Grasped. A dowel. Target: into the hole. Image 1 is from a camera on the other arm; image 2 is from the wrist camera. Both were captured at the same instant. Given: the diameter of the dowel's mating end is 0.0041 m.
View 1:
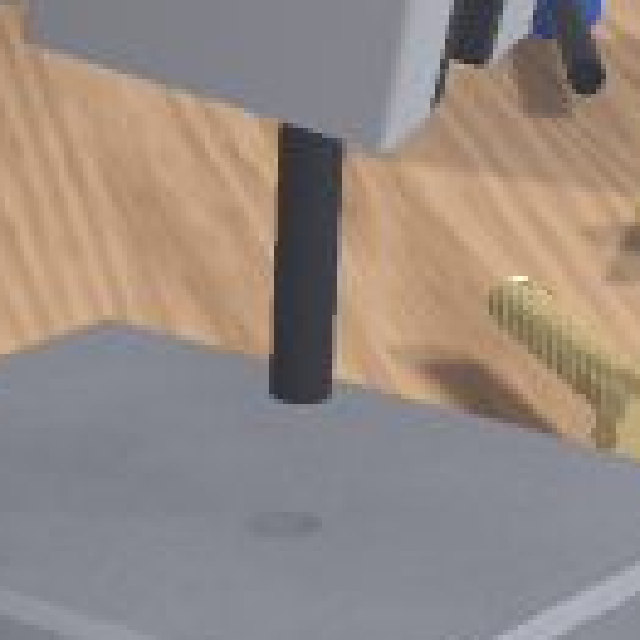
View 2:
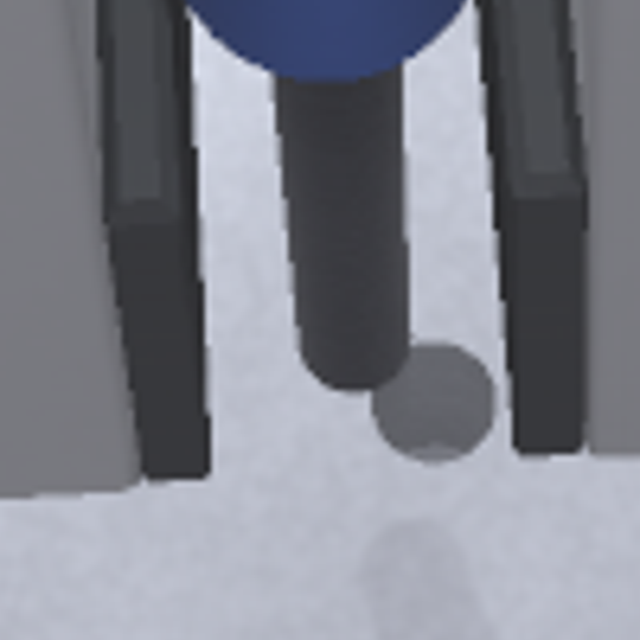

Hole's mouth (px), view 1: (283, 524)
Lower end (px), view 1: (300, 392)
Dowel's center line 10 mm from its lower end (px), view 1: (306, 244)
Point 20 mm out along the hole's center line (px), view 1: (280, 223)
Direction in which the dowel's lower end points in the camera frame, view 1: [-0.05, 0.95, 0.29]
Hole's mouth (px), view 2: (434, 402)
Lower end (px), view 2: (354, 339)
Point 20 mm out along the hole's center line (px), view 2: (431, 237)
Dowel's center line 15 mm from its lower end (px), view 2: (344, 185)
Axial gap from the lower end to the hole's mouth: 7.9 mm
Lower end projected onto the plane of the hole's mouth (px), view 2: (358, 400)
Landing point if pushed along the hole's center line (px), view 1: (301, 509)
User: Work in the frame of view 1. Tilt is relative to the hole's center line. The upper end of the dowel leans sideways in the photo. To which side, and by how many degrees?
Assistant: Right, 3°
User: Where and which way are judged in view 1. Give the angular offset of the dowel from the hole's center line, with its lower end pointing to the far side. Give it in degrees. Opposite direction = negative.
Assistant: 1
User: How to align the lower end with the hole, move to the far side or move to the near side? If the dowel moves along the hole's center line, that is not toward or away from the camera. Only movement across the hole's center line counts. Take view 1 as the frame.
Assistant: Near side
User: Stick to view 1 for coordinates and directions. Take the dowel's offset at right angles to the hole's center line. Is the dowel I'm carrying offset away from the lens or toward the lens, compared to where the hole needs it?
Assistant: It's offset away from the lens.
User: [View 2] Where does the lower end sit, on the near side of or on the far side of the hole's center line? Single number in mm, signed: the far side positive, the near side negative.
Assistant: 0.2
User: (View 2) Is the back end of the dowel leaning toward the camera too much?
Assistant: No
